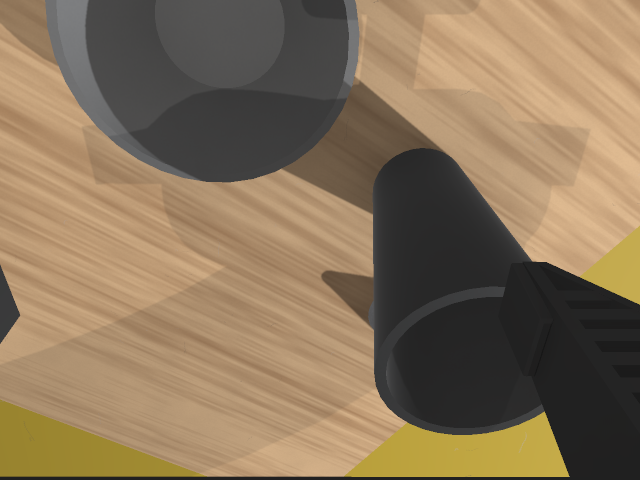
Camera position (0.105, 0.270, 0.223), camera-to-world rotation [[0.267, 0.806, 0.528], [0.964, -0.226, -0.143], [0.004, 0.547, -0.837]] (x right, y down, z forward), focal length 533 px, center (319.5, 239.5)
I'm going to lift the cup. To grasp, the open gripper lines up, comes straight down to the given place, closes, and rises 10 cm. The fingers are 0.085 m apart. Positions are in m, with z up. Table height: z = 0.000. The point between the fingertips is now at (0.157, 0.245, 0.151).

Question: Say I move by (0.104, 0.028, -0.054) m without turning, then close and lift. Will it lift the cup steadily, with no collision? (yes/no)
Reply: no

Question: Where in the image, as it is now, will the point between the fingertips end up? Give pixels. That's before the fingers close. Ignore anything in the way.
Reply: (444, 399)

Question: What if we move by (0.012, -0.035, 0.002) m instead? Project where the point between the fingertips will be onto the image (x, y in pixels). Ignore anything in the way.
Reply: (104, 381)

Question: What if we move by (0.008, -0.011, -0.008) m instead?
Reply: (223, 304)

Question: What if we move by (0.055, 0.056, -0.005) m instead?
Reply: (581, 411)

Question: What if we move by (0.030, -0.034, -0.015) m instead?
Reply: (167, 376)

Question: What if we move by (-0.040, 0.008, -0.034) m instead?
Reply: (246, 2)

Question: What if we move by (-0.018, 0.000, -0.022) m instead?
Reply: (237, 145)

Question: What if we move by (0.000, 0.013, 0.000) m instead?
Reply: (331, 272)

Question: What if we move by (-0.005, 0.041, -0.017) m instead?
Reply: (469, 164)
